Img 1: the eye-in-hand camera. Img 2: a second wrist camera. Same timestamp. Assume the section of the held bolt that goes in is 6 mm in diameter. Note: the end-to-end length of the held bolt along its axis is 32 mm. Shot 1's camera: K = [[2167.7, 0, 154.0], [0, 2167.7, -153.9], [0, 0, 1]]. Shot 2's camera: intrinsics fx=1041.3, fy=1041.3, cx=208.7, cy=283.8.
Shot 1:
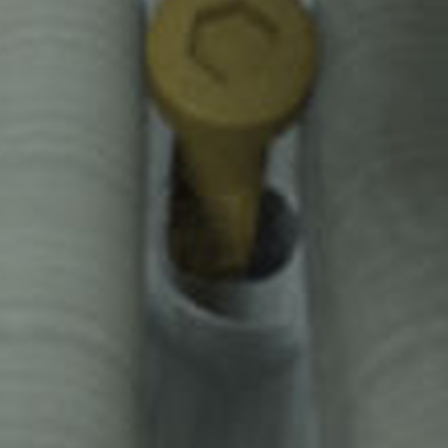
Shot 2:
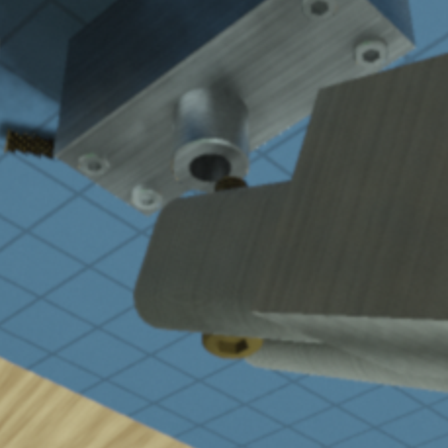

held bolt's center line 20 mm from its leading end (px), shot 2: [231, 281]

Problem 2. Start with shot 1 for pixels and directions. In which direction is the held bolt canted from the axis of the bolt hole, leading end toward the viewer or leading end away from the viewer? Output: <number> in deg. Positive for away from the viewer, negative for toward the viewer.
0.1
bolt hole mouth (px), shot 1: [245, 231]
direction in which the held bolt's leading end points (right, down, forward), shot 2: [0.01, -0.81, 0.59]
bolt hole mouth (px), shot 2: [210, 168]

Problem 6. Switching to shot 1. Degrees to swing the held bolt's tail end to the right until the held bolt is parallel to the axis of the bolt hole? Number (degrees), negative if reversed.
-0.1

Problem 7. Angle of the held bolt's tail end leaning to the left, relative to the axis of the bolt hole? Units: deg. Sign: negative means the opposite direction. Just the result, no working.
-0.1
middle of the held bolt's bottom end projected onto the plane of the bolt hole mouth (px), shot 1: [206, 266]
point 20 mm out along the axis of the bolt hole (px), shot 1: [262, 117]
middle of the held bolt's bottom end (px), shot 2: [231, 186]
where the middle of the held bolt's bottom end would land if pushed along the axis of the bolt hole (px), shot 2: [231, 165]
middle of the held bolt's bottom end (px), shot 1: [209, 243]
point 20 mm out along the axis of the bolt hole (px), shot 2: [209, 260]
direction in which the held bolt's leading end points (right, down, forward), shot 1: [-0.02, 0.50, 0.87]
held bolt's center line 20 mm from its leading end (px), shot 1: [223, 127]

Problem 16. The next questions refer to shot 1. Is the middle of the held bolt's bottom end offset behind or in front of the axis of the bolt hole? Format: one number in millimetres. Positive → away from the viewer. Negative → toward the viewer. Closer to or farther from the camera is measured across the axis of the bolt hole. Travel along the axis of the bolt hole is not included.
-2.9
